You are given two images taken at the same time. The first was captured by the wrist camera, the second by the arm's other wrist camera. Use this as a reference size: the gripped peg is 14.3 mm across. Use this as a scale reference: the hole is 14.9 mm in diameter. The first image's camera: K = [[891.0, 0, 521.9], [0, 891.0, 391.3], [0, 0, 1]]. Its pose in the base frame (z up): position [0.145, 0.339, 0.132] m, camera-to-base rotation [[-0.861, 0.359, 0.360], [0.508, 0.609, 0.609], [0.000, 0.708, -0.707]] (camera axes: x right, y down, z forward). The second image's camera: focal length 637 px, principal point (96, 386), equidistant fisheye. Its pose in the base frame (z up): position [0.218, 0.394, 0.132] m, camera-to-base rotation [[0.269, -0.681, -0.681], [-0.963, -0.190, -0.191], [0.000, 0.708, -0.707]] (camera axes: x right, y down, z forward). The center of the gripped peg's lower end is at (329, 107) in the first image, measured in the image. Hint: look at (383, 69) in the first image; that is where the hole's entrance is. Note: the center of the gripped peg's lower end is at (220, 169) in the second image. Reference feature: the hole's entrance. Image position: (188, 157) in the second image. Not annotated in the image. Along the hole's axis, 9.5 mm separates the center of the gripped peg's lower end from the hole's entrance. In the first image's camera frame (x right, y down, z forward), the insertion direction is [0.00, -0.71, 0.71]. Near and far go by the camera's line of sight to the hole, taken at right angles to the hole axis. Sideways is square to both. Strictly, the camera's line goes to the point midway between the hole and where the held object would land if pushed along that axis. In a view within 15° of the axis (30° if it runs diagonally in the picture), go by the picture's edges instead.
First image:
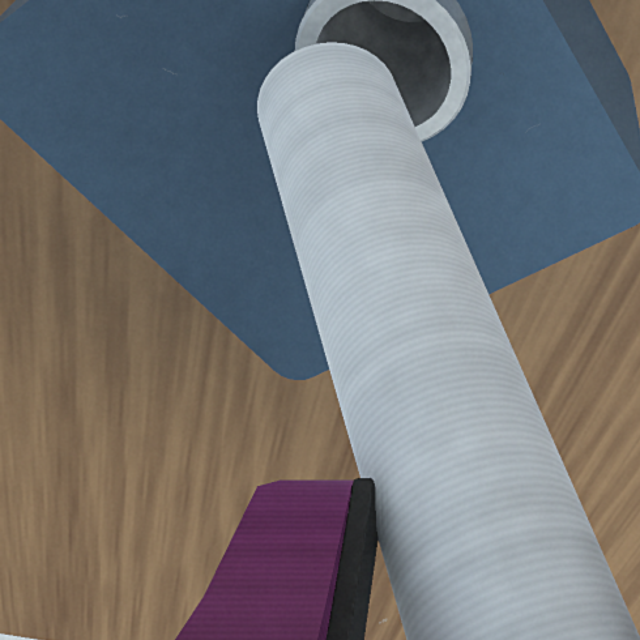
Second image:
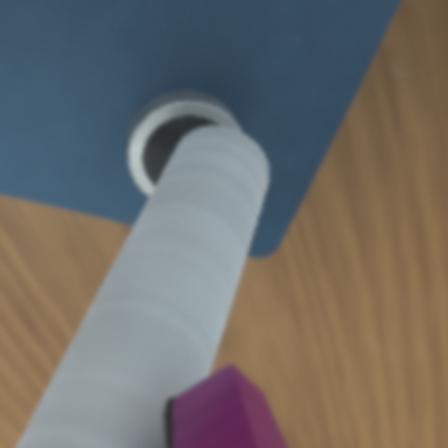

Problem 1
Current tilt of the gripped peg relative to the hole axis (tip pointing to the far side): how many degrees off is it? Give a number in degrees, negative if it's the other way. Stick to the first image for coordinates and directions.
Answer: -1
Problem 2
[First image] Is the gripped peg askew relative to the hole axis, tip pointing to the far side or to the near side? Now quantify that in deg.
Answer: 1° to the near side
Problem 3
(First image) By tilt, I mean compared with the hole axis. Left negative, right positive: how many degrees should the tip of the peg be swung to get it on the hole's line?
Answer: 22°
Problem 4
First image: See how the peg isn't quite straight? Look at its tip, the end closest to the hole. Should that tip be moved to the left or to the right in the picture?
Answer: Right
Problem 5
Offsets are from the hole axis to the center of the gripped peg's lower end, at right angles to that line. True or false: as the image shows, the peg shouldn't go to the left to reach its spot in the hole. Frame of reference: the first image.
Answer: True
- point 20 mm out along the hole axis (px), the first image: (359, 166)
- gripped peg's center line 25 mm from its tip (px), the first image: (391, 278)
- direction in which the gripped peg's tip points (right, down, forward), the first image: [-0.33, -0.77, 0.55]
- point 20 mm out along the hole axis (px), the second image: (205, 219)
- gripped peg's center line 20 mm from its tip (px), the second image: (187, 249)
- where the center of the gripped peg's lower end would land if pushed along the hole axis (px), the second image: (211, 143)
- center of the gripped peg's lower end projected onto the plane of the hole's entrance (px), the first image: (342, 64)
